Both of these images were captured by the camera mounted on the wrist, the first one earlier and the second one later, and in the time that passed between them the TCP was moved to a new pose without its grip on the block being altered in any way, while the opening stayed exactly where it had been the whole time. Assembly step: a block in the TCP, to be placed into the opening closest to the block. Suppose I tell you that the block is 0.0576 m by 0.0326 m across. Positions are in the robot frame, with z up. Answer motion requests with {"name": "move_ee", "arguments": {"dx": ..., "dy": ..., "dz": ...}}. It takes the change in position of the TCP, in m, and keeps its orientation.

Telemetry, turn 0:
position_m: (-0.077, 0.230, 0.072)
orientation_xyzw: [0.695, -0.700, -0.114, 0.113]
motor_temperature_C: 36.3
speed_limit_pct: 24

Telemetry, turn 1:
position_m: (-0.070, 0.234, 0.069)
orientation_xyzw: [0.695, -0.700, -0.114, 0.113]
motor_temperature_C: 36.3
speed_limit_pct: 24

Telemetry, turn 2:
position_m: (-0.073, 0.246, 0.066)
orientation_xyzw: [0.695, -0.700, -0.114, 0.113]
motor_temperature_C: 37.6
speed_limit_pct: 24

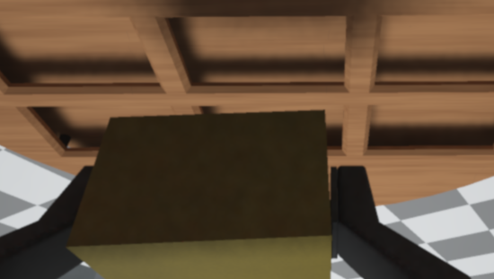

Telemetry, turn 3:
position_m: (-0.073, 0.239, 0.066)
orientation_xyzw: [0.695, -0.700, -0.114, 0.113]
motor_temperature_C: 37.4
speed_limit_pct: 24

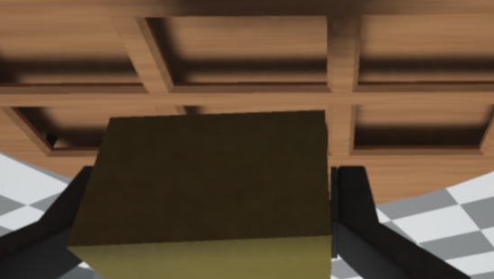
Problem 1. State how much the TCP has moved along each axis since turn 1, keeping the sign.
(-0.003, 0.005, -0.003)
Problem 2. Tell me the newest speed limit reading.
24%
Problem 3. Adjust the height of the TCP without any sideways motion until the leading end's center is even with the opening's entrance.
{"name": "move_ee", "arguments": {"dx": 0.000, "dy": 0.000, "dz": -0.036}}
